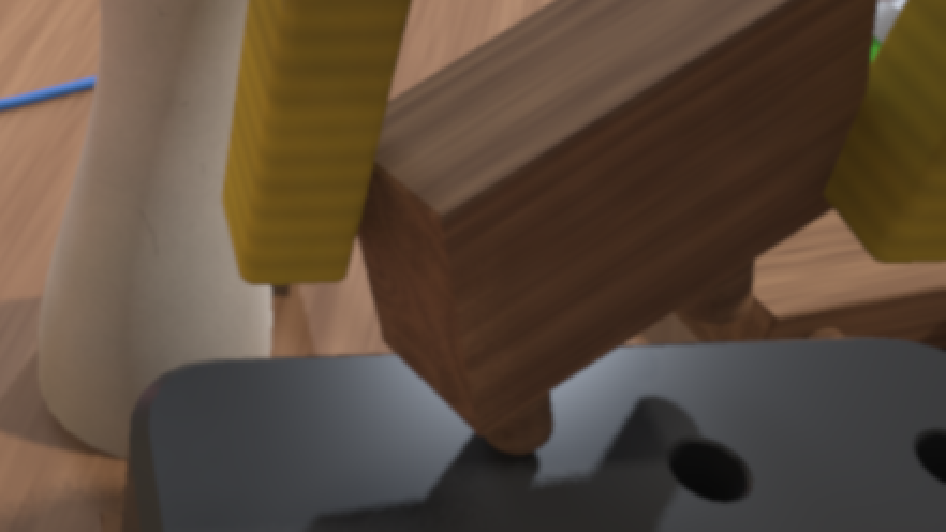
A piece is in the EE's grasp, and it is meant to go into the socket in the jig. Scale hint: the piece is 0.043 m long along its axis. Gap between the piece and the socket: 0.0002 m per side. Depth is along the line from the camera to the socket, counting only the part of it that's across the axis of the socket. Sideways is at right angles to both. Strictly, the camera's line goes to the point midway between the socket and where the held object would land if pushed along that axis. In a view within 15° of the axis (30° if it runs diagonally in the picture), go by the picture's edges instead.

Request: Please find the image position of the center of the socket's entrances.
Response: [834, 465]
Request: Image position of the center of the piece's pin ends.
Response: [616, 364]
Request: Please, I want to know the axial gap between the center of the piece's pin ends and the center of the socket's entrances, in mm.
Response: 4.7 mm
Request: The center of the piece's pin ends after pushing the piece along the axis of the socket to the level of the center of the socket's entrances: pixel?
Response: [602, 393]
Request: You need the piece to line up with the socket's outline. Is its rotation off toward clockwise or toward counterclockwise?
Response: It's off toward counterclockwise.
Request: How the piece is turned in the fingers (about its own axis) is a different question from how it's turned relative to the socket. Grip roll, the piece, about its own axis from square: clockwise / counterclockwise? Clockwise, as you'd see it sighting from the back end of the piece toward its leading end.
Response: Counterclockwise
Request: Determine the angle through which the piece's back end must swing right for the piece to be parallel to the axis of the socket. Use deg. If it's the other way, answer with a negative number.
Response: 13.5
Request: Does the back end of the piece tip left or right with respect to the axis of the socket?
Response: Left
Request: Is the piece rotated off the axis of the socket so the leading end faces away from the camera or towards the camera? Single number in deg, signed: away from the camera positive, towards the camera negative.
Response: 13.3
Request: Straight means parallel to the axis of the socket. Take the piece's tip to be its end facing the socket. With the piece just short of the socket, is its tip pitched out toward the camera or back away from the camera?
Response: Back away from the camera
